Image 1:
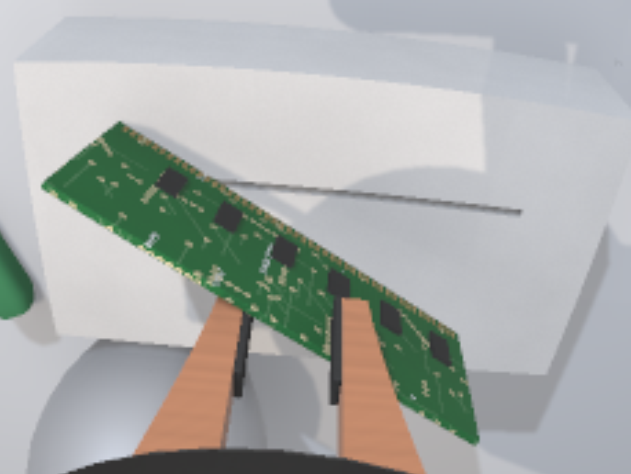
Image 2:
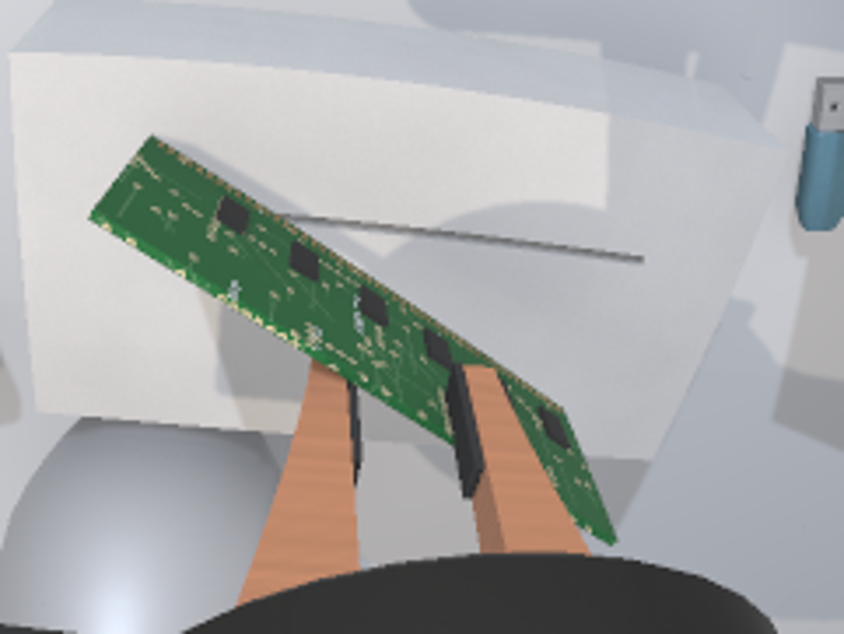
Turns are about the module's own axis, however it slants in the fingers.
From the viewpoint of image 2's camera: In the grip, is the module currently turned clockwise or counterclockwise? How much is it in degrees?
28° clockwise

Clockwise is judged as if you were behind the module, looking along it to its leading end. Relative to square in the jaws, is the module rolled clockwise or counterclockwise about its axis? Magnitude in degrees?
28° clockwise
